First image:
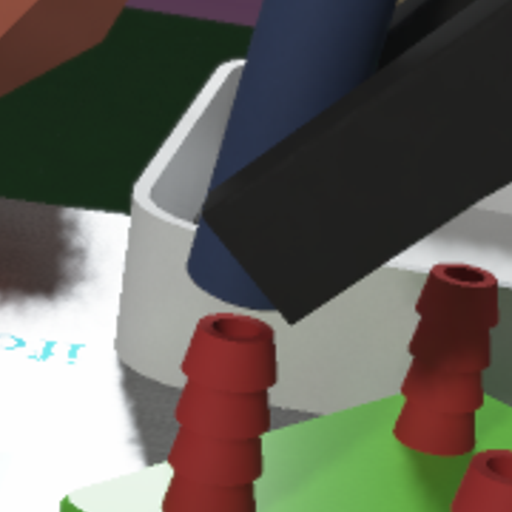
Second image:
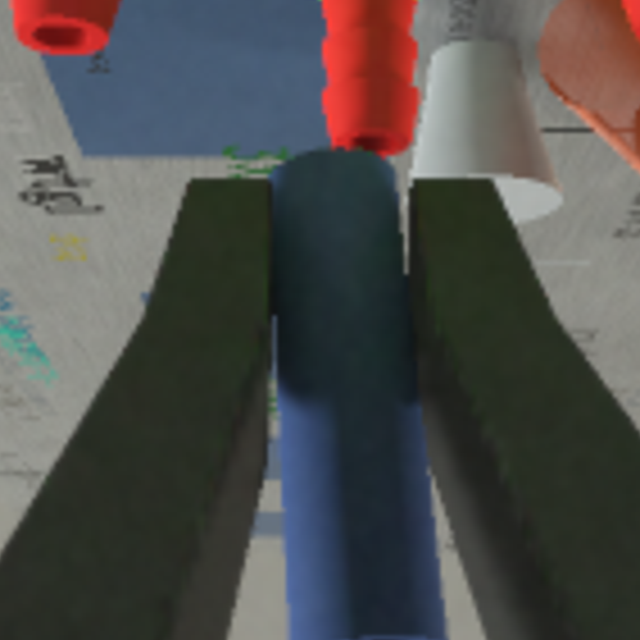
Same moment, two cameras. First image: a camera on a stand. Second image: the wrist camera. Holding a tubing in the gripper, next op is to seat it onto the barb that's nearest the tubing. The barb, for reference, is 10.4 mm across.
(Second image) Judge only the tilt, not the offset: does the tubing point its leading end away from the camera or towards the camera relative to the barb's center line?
away
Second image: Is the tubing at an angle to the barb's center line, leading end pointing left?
yes
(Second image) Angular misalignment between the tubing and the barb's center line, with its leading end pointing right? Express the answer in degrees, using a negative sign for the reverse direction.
-4.2
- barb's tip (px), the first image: (236, 327)
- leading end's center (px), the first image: (244, 283)
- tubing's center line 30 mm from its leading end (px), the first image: (322, 26)
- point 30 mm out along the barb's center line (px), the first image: (276, 55)
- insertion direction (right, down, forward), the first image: [-0.17, 0.94, 0.29]
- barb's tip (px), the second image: (371, 143)
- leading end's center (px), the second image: (331, 177)
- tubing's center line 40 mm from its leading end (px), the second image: (367, 624)
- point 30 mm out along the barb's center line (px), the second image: (377, 462)
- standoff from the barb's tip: 4 mm
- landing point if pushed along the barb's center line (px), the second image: (331, 142)
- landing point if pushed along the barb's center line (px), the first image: (240, 314)
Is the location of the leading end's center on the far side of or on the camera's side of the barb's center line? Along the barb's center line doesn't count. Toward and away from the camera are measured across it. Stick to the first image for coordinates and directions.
far side
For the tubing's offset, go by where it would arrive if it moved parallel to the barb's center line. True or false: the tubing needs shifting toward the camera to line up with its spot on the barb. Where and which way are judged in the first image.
True
